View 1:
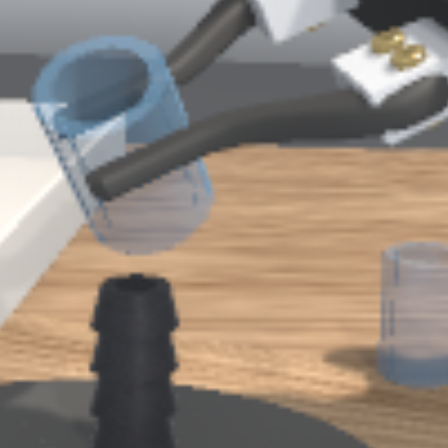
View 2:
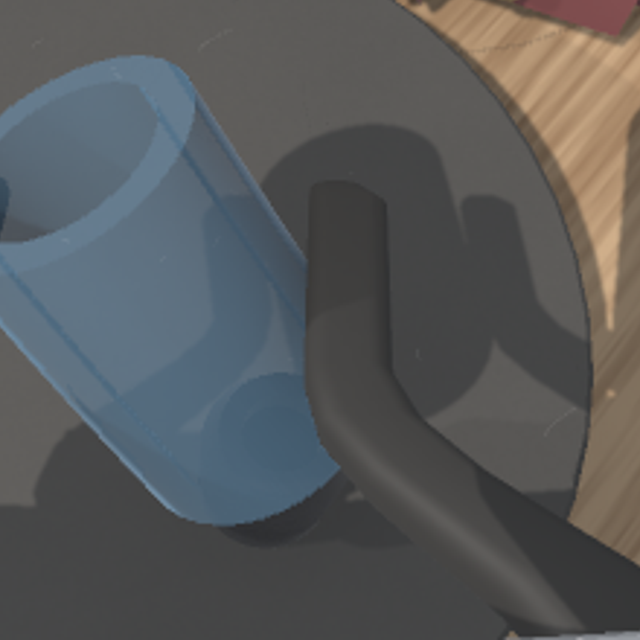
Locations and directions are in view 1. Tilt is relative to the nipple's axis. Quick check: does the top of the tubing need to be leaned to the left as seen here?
No.

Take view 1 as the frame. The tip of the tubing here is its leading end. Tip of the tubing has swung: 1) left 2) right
2

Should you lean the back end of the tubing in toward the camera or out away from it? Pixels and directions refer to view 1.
away

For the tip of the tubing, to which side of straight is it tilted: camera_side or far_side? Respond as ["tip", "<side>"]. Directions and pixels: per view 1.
["tip", "far_side"]

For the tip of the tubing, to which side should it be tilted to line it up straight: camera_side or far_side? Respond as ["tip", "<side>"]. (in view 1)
["tip", "camera_side"]

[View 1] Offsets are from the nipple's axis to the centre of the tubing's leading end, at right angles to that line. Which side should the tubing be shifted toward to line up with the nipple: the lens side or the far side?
the far side

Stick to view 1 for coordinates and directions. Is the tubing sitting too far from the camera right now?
No

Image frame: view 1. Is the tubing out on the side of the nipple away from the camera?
No

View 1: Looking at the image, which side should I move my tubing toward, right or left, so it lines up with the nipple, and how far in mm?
Left, 2.4 mm
